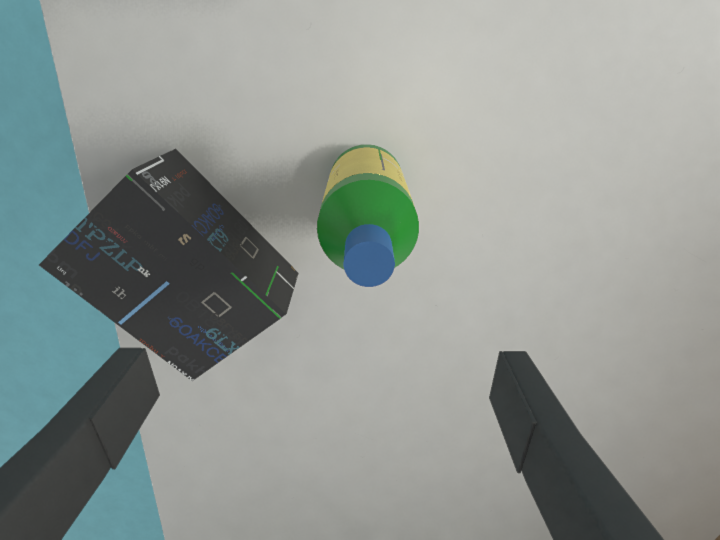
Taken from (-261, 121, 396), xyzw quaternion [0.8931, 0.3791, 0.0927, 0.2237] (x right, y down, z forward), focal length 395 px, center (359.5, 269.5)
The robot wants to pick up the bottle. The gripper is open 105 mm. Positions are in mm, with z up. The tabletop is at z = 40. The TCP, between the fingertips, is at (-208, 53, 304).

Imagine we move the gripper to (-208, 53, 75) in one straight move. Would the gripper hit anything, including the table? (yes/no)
yes

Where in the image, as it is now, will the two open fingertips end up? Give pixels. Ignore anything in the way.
(283, 177) and (411, 178)
